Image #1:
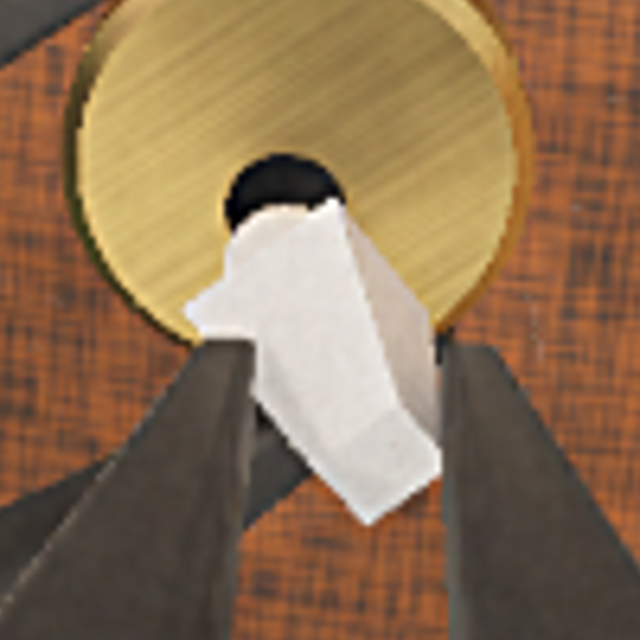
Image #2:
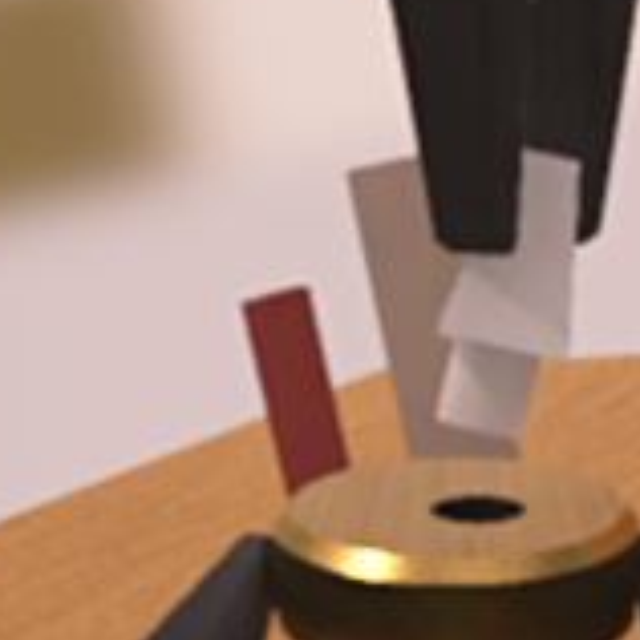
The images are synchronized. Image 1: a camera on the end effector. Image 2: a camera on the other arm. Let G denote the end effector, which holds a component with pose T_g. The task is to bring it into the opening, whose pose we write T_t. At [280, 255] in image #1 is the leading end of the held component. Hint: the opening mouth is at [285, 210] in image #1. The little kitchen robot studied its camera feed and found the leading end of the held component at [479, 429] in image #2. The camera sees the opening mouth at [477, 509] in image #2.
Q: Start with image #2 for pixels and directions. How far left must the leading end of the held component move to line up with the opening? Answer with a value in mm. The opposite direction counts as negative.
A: 0

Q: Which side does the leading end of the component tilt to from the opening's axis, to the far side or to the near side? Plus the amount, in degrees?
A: 10.5° to the near side

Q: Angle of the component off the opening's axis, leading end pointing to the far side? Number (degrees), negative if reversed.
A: -10.5

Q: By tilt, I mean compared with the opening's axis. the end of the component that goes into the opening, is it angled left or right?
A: left

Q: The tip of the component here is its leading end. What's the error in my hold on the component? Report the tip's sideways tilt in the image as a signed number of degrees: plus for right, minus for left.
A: -13.6°
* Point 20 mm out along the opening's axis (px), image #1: [276, 286]
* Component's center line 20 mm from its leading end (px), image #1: [329, 355]
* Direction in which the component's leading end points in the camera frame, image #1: [-0.26, -0.34, 0.90]
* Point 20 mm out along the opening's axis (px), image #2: [477, 369]
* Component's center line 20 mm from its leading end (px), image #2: [513, 288]
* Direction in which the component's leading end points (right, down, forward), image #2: [-0.23, 0.97, 0.00]
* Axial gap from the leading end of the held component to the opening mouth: 12 mm
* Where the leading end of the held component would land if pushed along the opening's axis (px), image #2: [479, 509]
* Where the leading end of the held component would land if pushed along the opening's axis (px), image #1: [285, 212]

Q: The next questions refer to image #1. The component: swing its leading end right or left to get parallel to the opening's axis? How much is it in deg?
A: 16.6° right

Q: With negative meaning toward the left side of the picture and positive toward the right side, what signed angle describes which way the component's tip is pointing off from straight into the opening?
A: -16.6°
